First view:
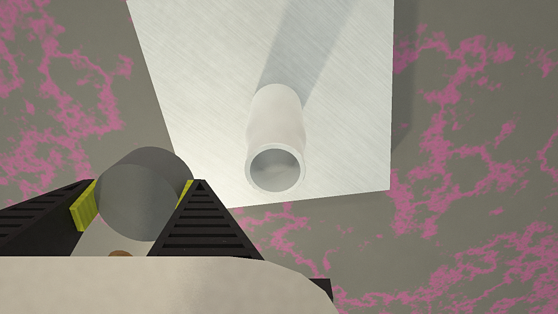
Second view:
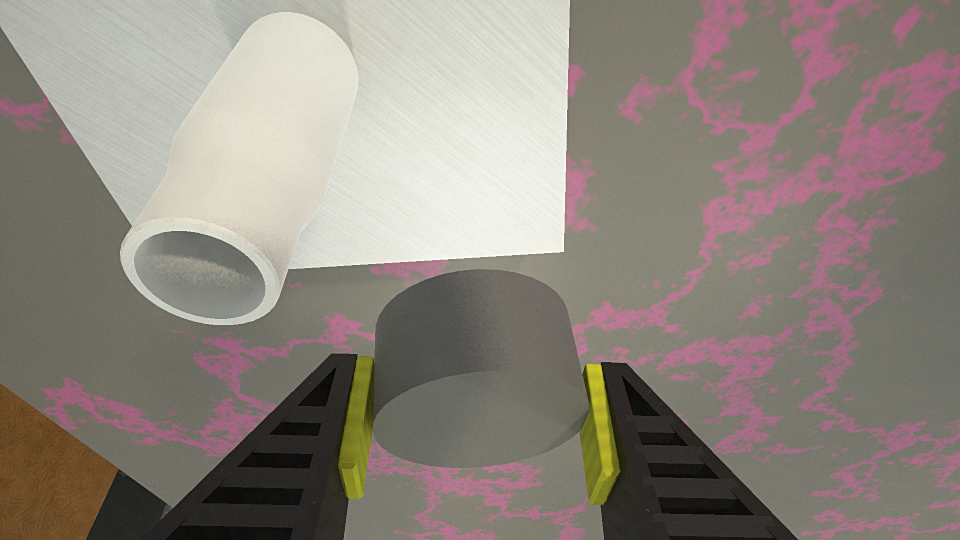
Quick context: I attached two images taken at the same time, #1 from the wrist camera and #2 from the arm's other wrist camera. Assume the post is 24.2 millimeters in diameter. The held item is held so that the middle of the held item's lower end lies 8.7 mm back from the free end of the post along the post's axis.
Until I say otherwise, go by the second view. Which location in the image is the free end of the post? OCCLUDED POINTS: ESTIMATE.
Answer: (201, 278)
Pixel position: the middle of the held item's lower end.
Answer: (472, 329)
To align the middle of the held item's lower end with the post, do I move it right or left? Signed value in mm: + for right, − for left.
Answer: -42
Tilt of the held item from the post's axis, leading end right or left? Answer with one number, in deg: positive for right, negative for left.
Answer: -7
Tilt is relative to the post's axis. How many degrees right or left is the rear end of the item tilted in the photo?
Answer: 7° right.
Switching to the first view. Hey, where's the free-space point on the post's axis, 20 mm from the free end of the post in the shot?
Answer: (274, 201)
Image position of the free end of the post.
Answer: (275, 171)
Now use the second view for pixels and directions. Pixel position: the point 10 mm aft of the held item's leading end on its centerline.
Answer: (478, 388)
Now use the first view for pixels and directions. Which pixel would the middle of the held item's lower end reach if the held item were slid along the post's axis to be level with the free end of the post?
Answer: (164, 171)
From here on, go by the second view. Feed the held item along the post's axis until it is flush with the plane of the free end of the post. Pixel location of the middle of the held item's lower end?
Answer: (473, 288)
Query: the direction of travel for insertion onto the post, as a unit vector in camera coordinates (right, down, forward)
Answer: [0.00, -0.71, 0.71]
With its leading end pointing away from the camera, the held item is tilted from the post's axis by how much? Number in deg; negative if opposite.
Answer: -4
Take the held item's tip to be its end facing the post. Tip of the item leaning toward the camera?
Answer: Yes
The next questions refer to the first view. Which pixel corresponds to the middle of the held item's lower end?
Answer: (157, 183)
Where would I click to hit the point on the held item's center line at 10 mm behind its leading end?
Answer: (145, 196)
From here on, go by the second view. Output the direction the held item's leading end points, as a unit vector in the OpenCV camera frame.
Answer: [-0.09, -0.77, 0.63]
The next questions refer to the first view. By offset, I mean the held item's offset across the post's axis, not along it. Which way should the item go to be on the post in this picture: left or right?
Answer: right
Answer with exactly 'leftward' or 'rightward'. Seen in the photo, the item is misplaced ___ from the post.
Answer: leftward
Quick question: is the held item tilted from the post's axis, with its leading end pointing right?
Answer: Yes
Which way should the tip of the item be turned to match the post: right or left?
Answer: Left
